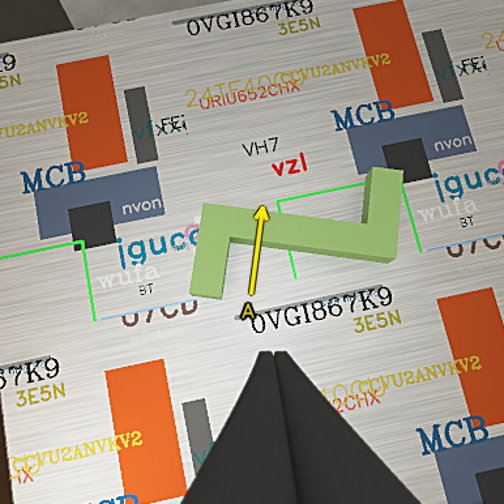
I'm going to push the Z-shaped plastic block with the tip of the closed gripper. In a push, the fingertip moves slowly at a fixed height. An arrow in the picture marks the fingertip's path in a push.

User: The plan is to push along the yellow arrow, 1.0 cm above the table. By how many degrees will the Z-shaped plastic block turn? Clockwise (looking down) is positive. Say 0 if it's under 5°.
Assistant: 19
